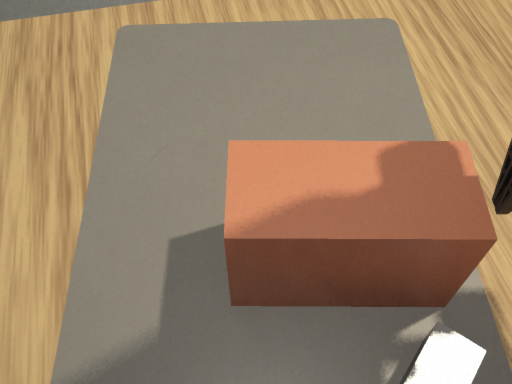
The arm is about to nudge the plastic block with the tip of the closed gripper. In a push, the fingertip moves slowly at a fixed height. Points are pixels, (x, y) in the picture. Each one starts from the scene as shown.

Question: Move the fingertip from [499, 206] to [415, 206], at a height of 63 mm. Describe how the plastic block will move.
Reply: It slides along with almost no turn.

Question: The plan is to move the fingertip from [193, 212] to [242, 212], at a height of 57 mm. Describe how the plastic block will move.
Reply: It slides along with almost no turn.

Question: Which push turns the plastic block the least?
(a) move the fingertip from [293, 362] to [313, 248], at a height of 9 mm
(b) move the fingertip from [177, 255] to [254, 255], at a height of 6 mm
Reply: (b)

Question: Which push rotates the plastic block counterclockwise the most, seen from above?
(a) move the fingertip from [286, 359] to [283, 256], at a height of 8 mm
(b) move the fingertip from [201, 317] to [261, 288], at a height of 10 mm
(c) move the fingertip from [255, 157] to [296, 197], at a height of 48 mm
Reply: (c)

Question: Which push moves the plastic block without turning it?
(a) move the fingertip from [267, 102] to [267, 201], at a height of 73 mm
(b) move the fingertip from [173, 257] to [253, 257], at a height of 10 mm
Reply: (b)
